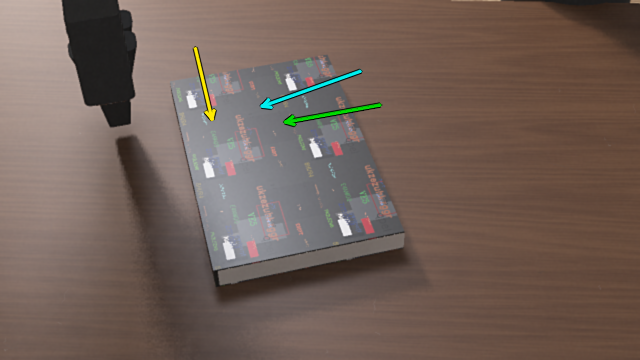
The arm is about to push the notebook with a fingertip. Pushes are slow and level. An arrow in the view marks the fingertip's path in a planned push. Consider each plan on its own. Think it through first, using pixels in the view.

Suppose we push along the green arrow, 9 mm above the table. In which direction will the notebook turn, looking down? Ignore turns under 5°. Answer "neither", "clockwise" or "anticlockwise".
Center of mass: [277, 158]
Path: [379, 105] to [285, 122]
Looking along the push, its line passes 26 mm right of the center of mass.
Pushing on the right turns it counterclockwise.
Answer: anticlockwise

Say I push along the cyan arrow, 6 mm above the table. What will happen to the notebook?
Center of mass: [277, 158]
Path: [360, 71] to [262, 106]
Looking along the push, its line passes 44 mm right of the center of mass.
Pushing on the right turns it counterclockwise.
Answer: It slides, and turns counterclockwise by about 25° (seen from above).
